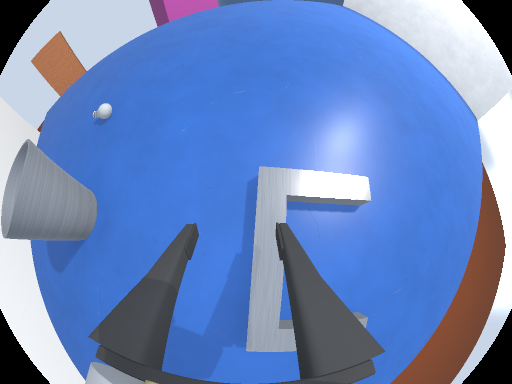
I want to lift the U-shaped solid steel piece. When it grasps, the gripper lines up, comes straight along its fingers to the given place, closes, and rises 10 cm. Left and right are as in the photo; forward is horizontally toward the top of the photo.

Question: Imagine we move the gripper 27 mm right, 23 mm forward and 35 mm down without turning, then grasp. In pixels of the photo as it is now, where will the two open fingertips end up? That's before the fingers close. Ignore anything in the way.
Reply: [246, 205] and [302, 204]

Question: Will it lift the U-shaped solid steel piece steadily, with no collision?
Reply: No.

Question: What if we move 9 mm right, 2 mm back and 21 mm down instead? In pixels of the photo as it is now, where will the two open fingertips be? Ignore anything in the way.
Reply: [219, 235] and [284, 234]

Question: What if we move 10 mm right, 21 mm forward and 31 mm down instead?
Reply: [224, 206] and [283, 205]

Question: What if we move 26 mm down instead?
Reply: [208, 232] and [271, 232]
